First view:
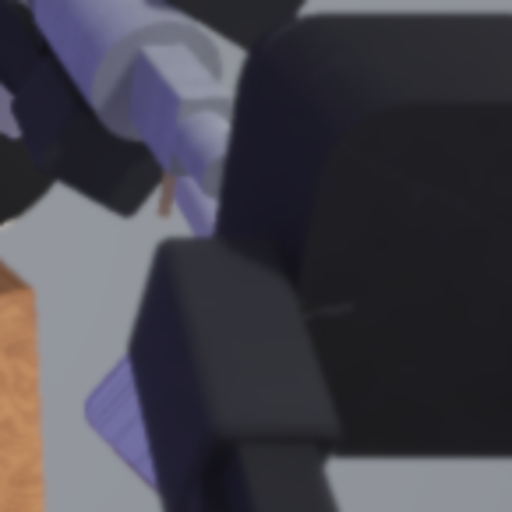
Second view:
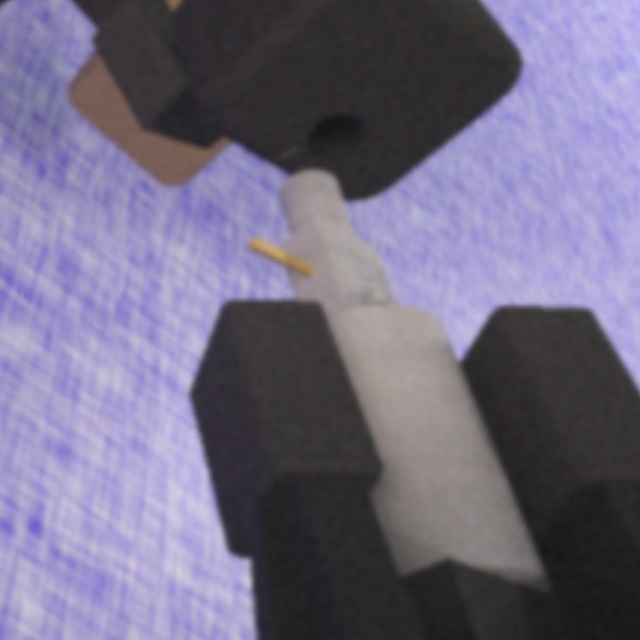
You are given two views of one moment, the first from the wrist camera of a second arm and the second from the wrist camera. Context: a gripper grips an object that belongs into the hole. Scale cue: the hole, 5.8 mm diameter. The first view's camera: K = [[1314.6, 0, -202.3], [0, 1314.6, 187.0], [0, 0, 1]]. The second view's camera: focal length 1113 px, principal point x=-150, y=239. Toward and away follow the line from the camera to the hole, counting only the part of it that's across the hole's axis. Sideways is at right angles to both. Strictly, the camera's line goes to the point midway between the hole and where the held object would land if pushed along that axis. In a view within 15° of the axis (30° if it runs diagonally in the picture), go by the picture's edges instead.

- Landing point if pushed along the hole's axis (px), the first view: x=273, y=239
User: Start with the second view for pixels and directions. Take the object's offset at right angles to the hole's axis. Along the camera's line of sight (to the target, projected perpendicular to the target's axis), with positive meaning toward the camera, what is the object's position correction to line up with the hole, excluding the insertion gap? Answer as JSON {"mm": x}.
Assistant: {"mm": -5.6}
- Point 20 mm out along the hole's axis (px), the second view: x=406, y=277
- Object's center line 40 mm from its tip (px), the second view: x=455, y=619
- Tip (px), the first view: x=230, y=176
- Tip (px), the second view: x=306, y=188
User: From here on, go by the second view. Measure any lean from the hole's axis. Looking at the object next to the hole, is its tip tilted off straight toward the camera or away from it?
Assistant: Its tip is tilted off toward the camera.
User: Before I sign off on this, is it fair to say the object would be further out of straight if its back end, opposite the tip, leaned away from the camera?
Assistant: Yes
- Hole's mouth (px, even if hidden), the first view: x=310, y=155
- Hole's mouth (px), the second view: x=336, y=136
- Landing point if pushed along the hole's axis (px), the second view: x=275, y=117
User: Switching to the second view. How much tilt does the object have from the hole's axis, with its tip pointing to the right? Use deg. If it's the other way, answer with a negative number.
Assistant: 4
